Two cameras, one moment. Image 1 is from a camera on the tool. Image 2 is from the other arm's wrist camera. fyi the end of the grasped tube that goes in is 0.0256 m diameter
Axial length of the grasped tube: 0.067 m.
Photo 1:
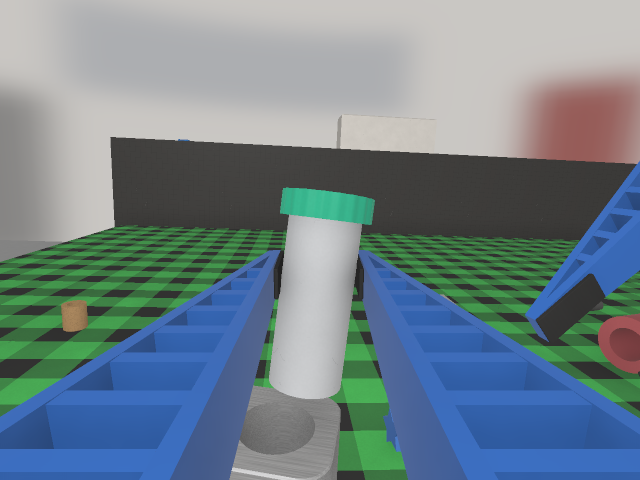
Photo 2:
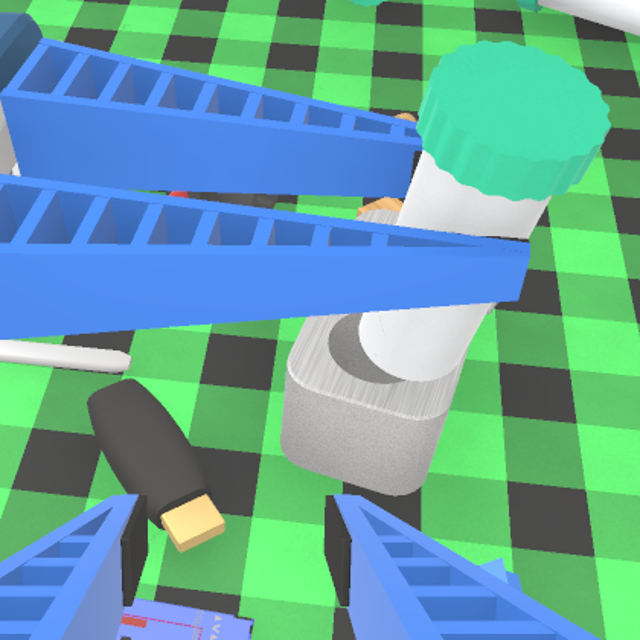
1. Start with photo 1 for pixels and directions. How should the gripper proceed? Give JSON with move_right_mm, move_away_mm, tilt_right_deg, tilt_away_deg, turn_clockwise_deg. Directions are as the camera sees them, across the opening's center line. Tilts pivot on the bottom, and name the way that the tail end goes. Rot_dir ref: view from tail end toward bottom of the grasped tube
{"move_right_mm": -9.3, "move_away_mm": -6.0, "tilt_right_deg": -5, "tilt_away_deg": -7, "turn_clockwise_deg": 0}
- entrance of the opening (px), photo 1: [276, 425]
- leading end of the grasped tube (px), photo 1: [304, 383]
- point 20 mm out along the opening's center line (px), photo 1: [277, 371]
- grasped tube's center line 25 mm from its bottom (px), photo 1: [313, 314]
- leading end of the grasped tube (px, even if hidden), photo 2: [409, 340]
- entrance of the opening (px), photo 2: [379, 345]
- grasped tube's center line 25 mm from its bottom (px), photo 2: [442, 268]
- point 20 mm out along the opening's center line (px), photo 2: [391, 287]
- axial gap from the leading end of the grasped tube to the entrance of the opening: 12.1 mm
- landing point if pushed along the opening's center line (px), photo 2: [401, 374]
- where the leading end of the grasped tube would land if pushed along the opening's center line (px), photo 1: [303, 414]
